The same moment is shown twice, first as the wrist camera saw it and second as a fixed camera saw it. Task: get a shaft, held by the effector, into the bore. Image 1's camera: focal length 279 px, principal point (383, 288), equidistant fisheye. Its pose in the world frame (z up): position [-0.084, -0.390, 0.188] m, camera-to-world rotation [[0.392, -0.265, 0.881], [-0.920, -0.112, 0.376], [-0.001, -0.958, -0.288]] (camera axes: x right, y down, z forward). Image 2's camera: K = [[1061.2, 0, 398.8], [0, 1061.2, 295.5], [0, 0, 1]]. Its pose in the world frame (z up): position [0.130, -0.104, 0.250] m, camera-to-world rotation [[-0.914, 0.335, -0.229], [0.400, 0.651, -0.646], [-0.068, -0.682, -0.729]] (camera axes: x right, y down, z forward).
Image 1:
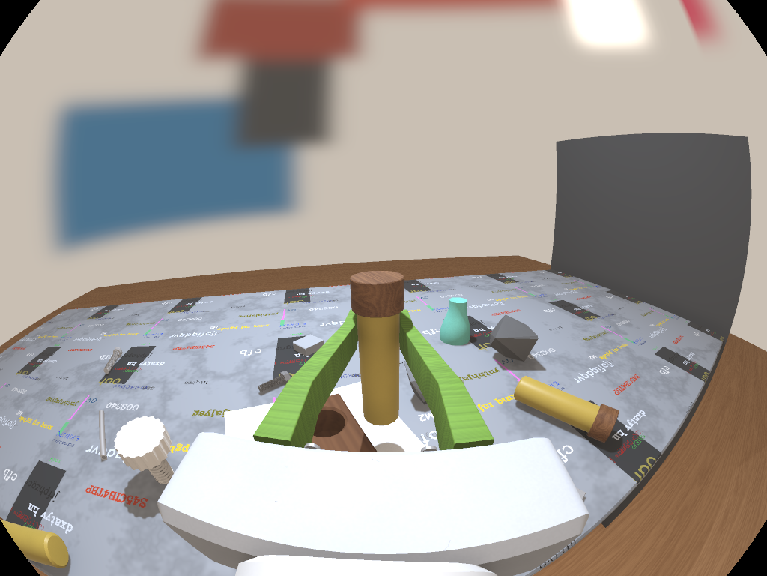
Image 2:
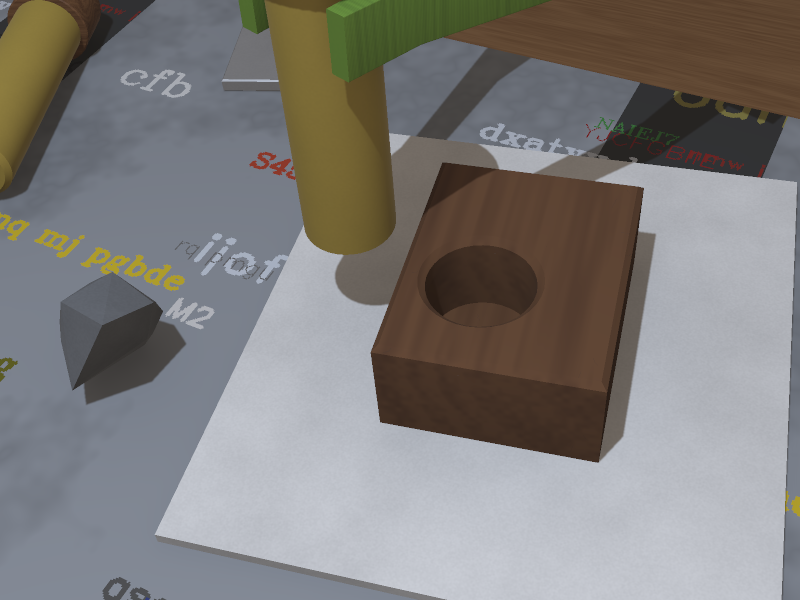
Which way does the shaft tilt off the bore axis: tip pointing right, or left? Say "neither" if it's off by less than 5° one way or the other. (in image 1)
neither

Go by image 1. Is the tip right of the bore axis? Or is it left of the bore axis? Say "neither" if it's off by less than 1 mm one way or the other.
right

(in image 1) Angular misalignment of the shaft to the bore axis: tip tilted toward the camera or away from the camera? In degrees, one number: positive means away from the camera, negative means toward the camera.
-1

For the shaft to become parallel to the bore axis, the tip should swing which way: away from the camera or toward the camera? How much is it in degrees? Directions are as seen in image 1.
away, 1°

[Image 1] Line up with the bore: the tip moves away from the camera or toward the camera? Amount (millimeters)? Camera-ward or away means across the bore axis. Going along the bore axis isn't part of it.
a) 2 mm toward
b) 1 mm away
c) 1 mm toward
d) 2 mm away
a
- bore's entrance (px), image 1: (324, 420)
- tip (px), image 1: (381, 415)
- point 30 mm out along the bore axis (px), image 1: (319, 390)
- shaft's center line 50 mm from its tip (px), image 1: (379, 361)
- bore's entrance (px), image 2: (480, 279)
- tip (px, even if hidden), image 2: (350, 226)
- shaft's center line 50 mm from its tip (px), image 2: (332, 88)
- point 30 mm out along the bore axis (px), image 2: (479, 198)
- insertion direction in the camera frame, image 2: [0.07, 0.68, 0.73]
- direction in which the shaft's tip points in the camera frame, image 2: [0.06, 0.67, 0.74]
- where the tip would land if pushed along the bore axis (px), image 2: (350, 227)
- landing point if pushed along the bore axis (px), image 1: (381, 415)
